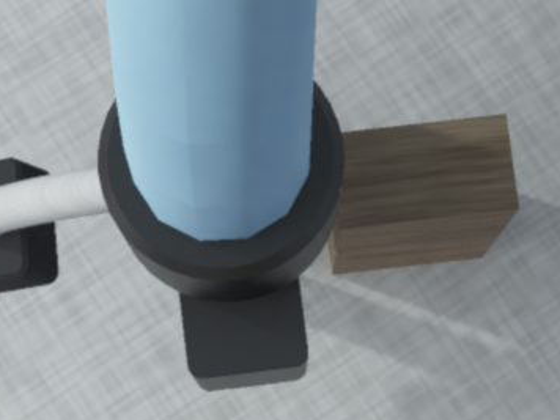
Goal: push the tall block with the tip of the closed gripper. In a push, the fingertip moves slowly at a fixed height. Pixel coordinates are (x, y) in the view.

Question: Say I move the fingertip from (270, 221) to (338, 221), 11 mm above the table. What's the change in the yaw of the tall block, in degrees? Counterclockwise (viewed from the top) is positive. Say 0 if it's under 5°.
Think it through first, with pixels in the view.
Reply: In the view, it goes mostly right.
The center of mass is at (412, 200). Projected to the push's height, it's at (404, 220).
The push's line passes through the center of mass.
Pushing right, through the center of mass, slides it with almost no turn.
Answer: 0
